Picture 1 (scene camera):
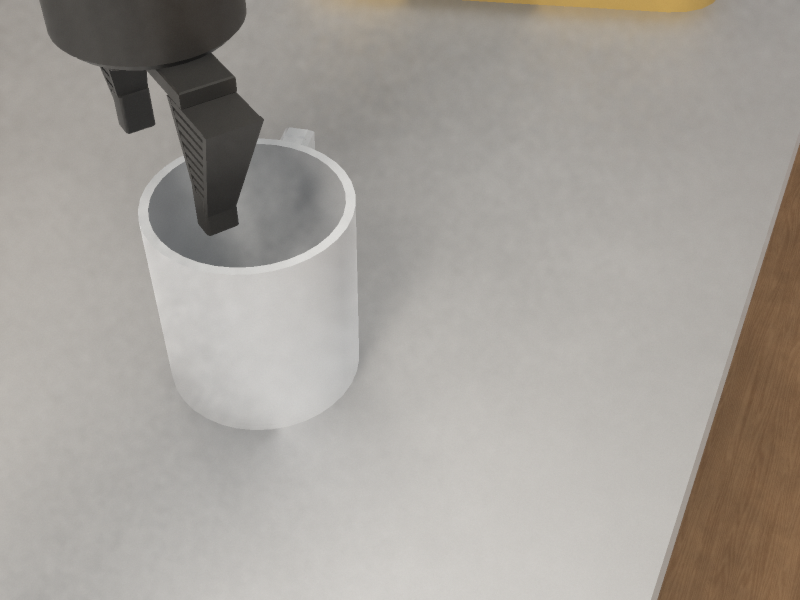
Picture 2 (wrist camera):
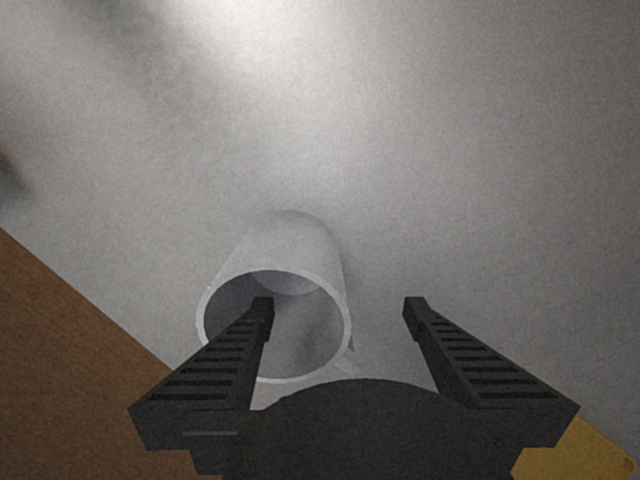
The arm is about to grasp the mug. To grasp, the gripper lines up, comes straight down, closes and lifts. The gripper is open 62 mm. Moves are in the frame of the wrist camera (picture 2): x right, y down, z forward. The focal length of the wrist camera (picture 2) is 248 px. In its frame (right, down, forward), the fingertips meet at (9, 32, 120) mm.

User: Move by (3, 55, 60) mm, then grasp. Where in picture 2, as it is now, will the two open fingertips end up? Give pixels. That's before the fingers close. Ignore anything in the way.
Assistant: (293, 360) and (378, 360)

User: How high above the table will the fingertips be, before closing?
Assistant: 47 mm

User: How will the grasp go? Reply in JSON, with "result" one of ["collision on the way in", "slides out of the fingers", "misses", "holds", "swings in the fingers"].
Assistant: {"result": "misses"}

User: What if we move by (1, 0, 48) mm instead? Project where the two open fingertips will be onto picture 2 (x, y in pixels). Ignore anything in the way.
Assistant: (288, 287) and (380, 287)

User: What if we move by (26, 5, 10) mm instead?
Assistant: (328, 311) and (446, 310)

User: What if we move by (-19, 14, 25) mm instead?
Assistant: (248, 319) and (355, 319)
